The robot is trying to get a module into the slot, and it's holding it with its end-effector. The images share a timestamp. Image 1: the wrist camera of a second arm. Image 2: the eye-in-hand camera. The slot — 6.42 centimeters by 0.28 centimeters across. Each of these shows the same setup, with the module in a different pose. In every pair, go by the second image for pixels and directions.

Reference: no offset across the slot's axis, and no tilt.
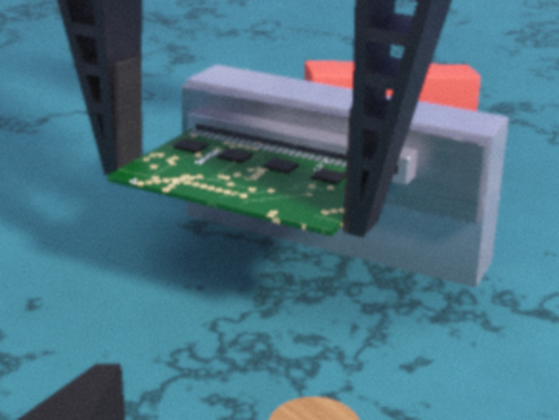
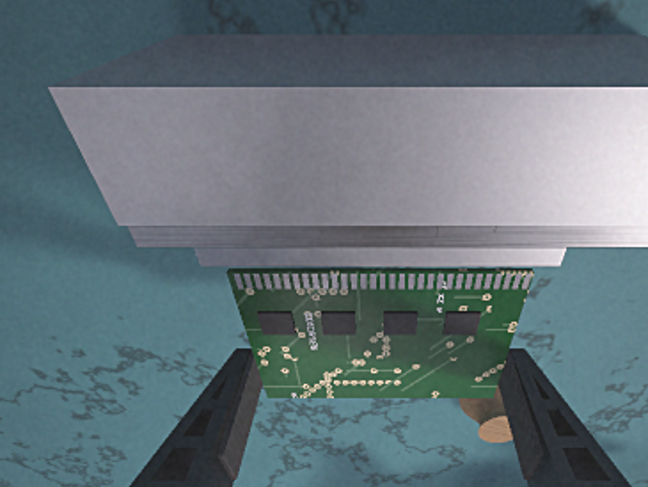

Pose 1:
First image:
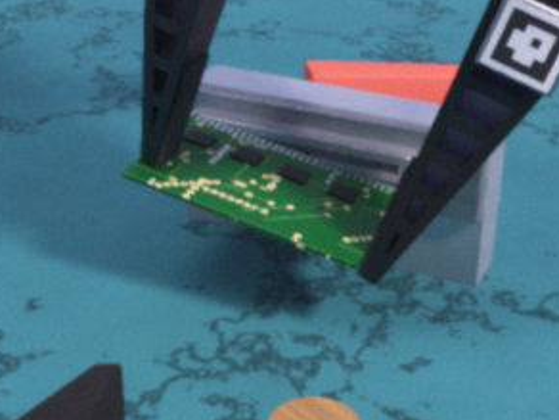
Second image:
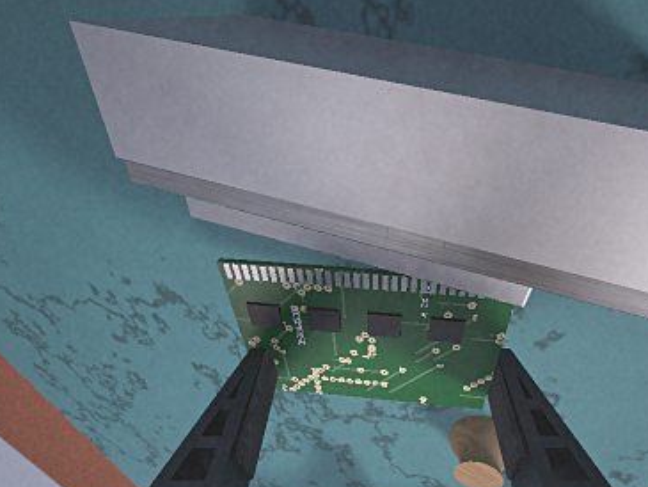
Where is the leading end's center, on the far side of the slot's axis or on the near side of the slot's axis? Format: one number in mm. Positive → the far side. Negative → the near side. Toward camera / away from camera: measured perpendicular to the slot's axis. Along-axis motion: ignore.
-1.0
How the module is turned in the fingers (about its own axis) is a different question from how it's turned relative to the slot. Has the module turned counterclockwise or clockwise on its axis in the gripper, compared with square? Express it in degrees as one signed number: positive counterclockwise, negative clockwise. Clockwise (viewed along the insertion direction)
+7
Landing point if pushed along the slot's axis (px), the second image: (365, 254)

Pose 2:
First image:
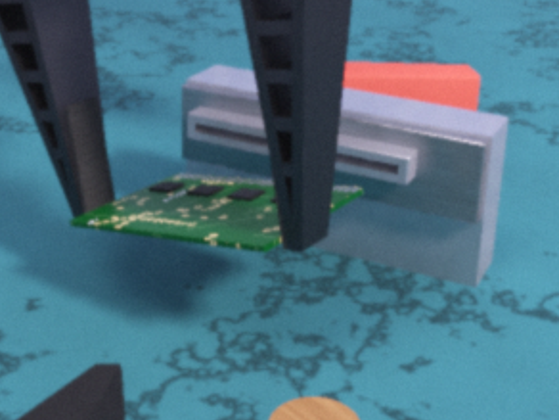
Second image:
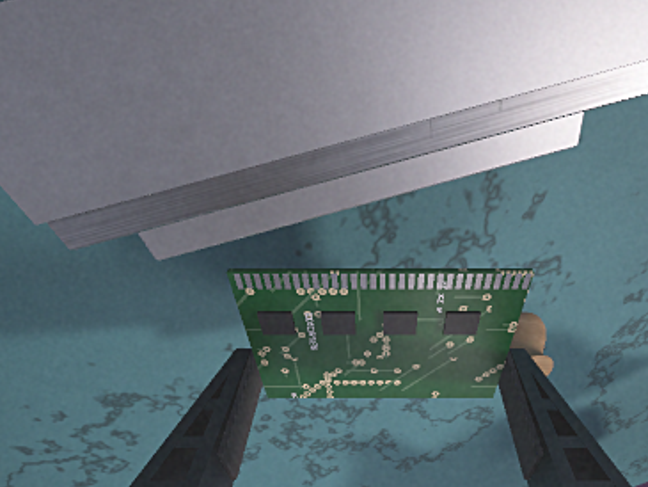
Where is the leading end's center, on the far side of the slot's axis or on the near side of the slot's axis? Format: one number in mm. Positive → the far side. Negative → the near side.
+3.9
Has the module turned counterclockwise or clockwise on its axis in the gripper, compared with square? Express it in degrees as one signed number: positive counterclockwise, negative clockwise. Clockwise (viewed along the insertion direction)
0
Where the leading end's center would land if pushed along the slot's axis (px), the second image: (363, 183)

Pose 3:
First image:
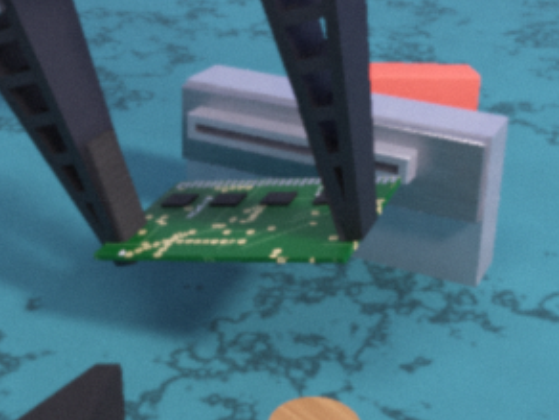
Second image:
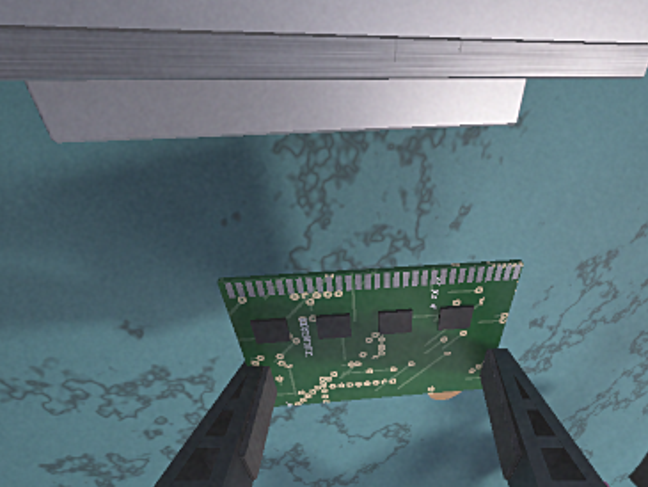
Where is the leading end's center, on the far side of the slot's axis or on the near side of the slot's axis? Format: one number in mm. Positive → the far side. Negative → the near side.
+1.3
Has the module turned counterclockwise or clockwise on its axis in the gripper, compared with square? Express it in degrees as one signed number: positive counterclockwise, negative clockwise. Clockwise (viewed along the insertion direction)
-6
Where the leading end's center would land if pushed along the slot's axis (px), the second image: (378, 126)

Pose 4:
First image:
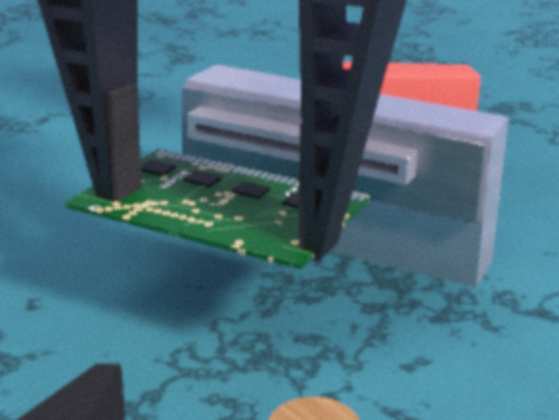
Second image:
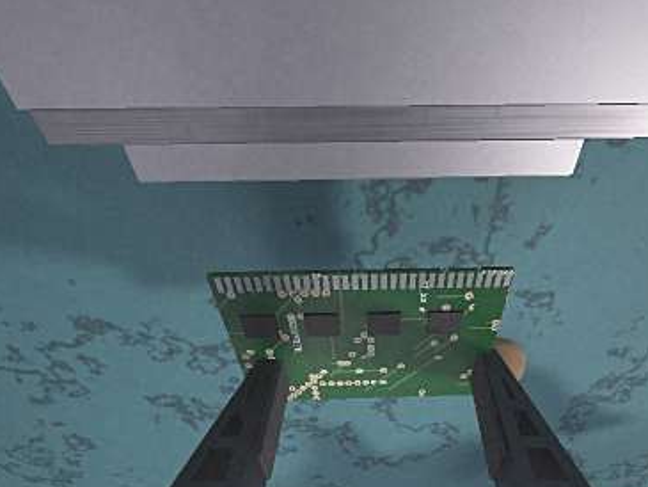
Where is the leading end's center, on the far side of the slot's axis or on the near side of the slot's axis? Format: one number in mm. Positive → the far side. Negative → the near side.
+0.5
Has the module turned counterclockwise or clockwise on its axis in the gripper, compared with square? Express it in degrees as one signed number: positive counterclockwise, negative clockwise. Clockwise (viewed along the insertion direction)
-2
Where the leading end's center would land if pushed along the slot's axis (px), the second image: (358, 168)

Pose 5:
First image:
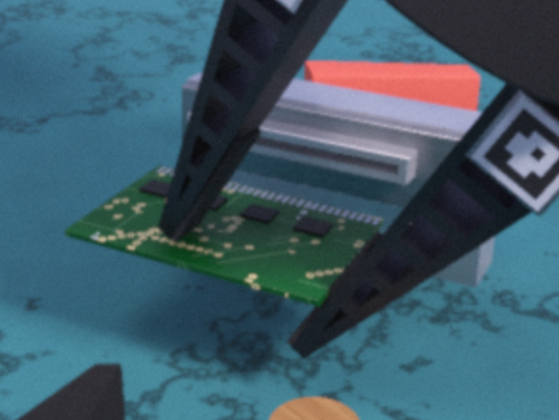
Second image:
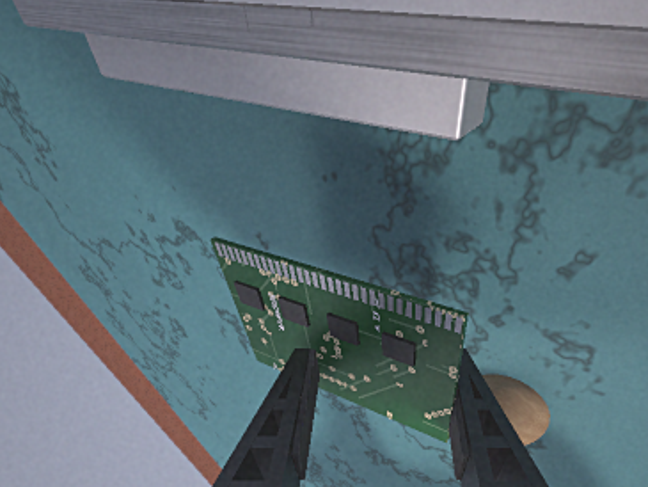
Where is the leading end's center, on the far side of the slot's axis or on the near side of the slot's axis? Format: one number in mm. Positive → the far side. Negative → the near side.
-4.0
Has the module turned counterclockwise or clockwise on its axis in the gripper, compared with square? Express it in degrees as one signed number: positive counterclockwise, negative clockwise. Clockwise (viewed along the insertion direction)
+30
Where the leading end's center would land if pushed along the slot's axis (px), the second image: (300, 101)
